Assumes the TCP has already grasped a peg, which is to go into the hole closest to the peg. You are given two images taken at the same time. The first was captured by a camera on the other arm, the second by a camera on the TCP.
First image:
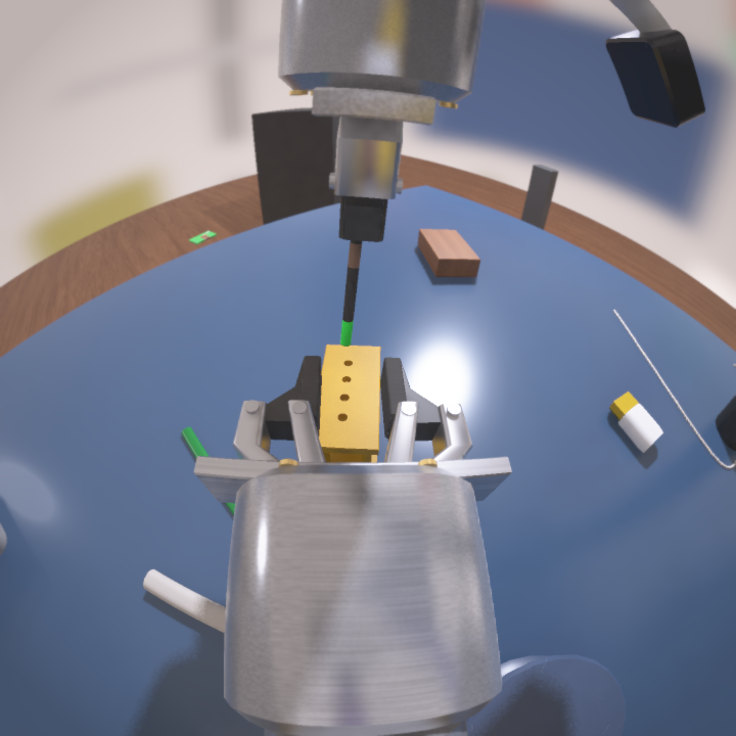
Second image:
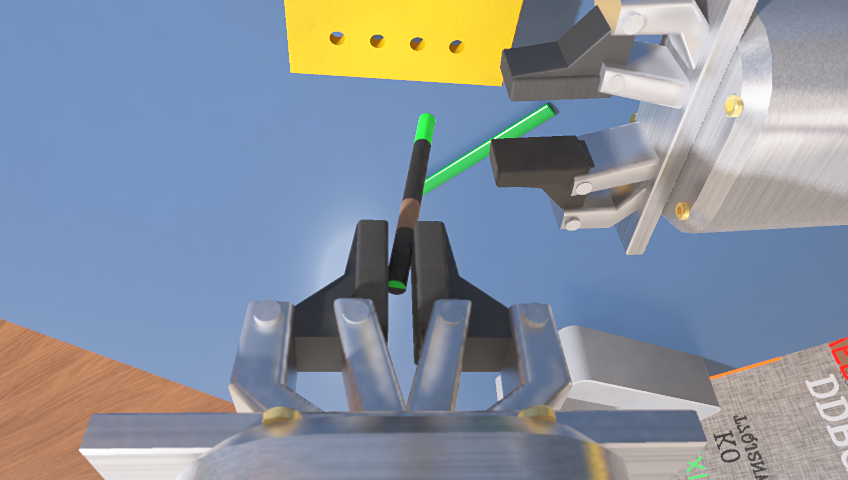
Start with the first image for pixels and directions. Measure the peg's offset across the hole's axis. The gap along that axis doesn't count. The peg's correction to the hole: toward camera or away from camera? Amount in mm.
Away from camera, 2 mm.

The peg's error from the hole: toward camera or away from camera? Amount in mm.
Toward camera, 2 mm.

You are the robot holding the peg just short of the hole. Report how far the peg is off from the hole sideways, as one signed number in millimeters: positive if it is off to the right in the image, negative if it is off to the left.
+1 mm

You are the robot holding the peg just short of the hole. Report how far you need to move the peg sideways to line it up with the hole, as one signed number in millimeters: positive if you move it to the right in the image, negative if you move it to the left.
-1 mm

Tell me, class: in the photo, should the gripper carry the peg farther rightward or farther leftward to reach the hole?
It should carry it farther leftward.

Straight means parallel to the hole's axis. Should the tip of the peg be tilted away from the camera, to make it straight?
Yes

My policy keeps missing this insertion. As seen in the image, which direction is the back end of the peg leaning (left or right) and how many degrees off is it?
Right, 6.2 degrees
